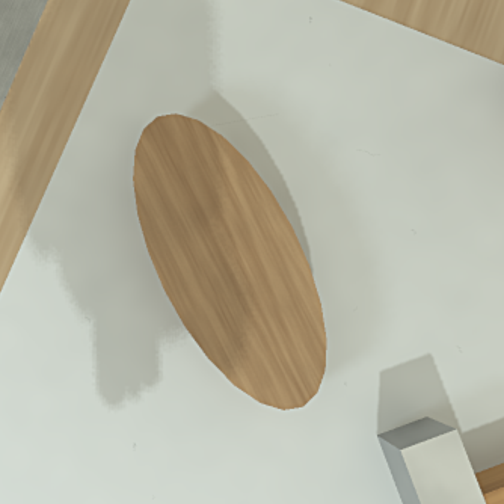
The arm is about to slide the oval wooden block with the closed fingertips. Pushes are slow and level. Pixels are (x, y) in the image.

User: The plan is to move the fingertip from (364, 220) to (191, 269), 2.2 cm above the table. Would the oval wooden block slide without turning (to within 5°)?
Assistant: Yes
